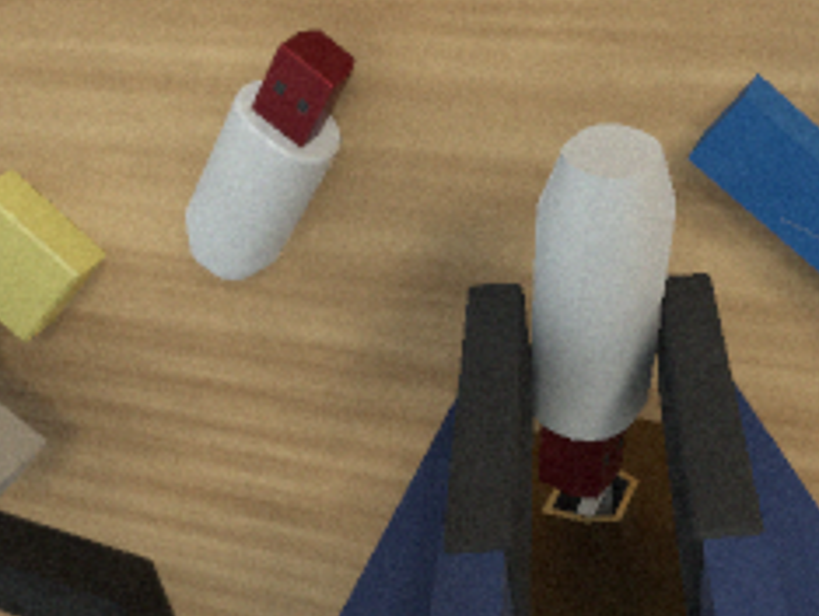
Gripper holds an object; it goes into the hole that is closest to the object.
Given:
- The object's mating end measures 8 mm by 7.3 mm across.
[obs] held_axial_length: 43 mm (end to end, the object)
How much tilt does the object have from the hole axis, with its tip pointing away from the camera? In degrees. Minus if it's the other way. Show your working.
Tip at (582, 473)
30 mm back along its center line: (601, 266)
If it were straight, that would be at (567, 259)
The difference has a component of 6.9 px toward the camera
At about 5.57 px/mm, that's 6.9 / 5.57 = 1.2 mm
Its tail end leans asin(1.2 / 30) = 2° that way, so its tip points away from the camera
Answer: 2
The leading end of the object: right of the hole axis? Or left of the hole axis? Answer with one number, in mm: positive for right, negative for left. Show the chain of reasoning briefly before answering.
Tip at (582, 473), hole at (593, 491)
Gap along the axis ≈ 4.0 mm
Pushed straight in, it lands at (584, 497)
Its miss has a component of 9.6 px left
Scale that way ≈ 8.3 px/mm
Offset = 9.6 / 8.3 = 1.2 mm
Answer: -1.2
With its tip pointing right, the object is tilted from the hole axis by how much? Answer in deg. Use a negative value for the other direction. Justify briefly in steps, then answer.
Tip at (582, 473)
30 mm back along its center line: (601, 266)
If it were straight, that would be at (567, 259)
The difference has a component of 33.7 px right
At about 10.06 px/mm, that's 33.7 / 10.06 = 3.3 mm
Its tail end leans asin(3.3 / 30) = 6° that way, so its tip points left
Answer: -6
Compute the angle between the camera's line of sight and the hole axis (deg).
44
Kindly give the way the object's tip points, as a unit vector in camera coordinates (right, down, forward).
[-0.10, 0.74, 0.66]
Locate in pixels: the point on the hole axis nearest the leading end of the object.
(591, 468)
